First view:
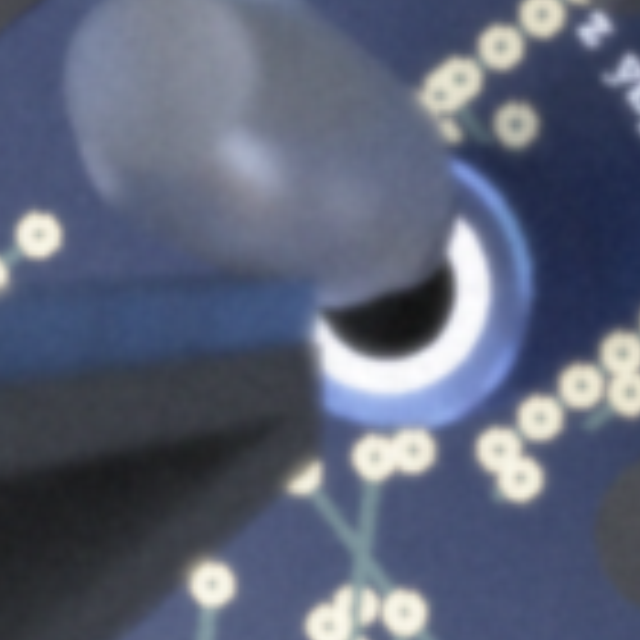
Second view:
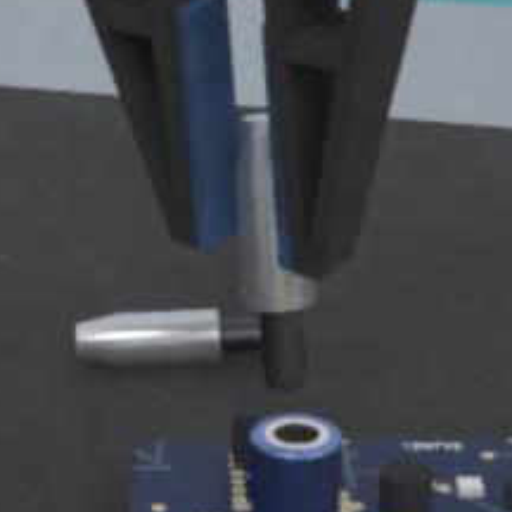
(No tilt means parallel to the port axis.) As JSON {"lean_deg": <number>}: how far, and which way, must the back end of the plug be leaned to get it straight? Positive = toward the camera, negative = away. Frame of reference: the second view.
{"lean_deg": 8.9}

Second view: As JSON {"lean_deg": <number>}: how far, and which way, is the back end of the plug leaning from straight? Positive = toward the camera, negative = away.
{"lean_deg": -8.9}

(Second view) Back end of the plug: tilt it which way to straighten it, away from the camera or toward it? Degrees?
Toward the camera, 8.9°

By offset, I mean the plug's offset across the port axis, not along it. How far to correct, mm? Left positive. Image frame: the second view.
-1.5 mm

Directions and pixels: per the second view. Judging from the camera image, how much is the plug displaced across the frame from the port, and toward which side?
1.5 mm toward the left

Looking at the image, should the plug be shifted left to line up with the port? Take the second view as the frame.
No

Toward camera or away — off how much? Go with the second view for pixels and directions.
2.9 mm away from the camera.

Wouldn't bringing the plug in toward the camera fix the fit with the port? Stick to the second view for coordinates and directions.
Yes

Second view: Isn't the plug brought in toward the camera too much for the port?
No

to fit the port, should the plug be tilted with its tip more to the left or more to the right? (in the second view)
left

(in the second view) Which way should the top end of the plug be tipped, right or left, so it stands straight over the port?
It should be tipped right.

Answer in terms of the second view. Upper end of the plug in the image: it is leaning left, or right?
left
